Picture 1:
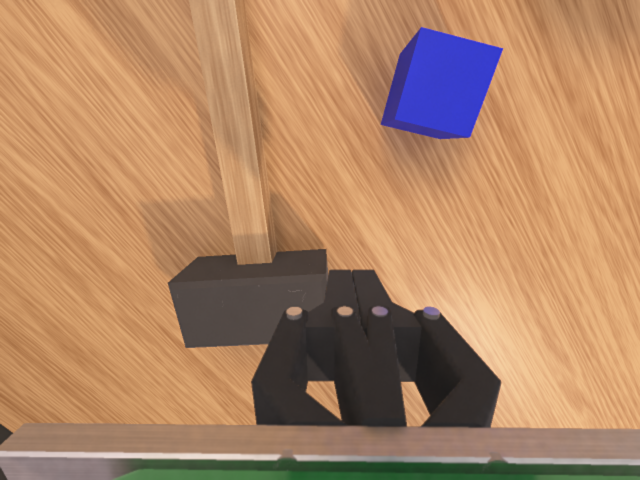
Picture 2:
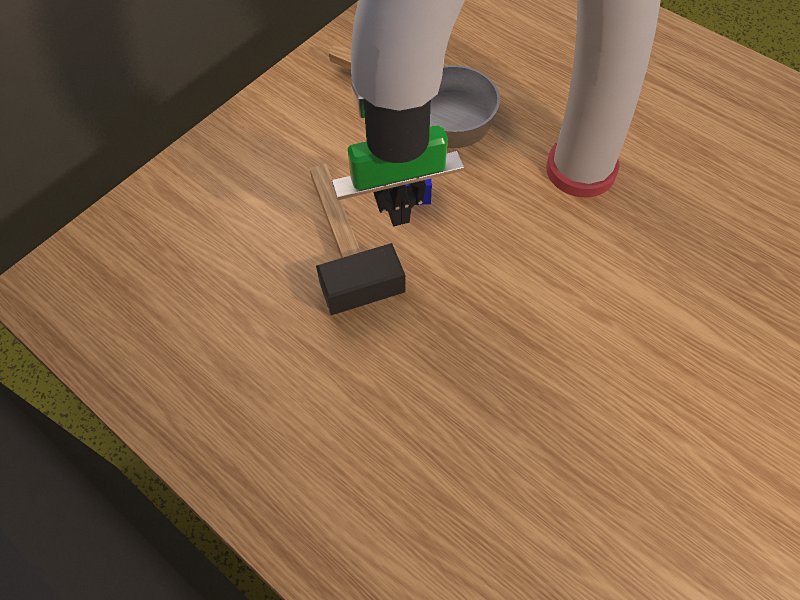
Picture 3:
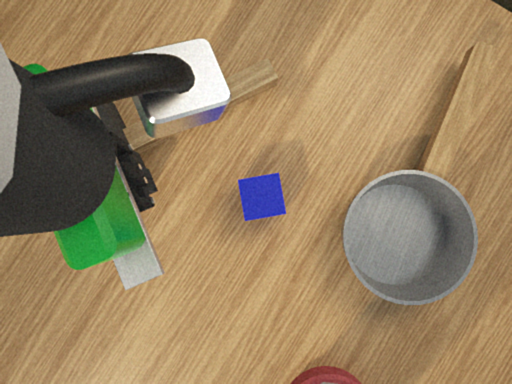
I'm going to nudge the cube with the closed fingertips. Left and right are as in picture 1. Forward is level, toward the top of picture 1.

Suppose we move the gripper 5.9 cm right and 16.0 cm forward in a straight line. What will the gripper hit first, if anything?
Nothing
